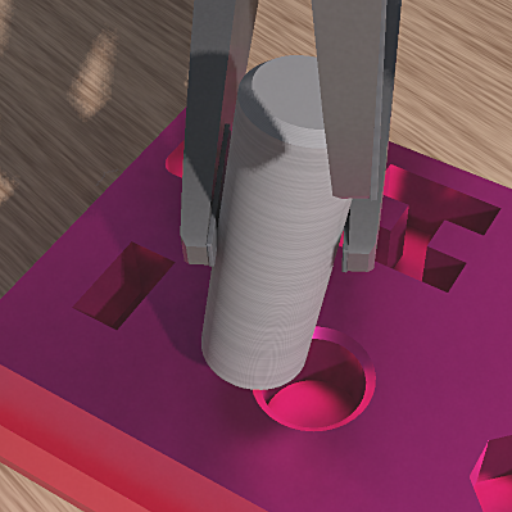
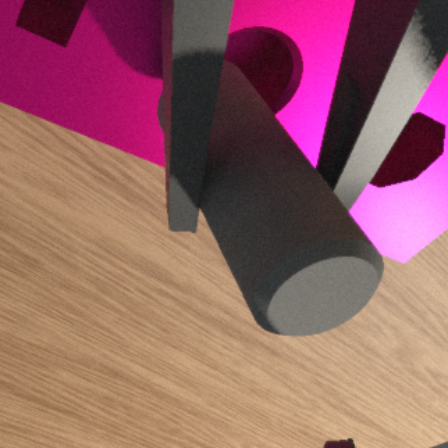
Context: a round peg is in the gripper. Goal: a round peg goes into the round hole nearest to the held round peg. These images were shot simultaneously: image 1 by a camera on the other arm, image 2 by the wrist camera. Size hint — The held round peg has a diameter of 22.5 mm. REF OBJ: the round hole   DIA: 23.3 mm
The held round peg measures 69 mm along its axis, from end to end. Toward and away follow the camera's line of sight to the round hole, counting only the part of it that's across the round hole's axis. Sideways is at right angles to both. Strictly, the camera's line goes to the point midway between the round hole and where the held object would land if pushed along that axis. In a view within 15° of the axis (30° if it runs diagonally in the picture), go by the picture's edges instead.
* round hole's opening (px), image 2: (247, 80)
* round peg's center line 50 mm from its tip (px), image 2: (278, 227)
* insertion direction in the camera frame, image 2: [0.00, -0.76, 0.65]
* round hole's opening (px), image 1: (313, 376)
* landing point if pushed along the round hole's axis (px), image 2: (196, 81)
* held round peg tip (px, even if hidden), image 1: (253, 351)
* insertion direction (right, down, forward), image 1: [0.02, 0.60, 0.80]
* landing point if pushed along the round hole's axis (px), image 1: (254, 374)
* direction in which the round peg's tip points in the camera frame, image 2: [-0.16, -0.71, 0.69]
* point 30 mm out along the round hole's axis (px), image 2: (270, 151)
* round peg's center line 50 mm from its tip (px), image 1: (290, 179)
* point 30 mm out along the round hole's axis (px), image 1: (314, 292)
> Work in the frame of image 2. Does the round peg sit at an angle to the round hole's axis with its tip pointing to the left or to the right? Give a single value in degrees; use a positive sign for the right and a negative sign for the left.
-10
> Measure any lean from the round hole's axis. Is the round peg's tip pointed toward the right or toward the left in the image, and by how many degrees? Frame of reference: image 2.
Toward the left, 10°
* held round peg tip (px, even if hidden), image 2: (200, 100)
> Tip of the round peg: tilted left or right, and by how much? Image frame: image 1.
Left by 10°
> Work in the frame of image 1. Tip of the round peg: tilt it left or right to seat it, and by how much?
Right by 10°
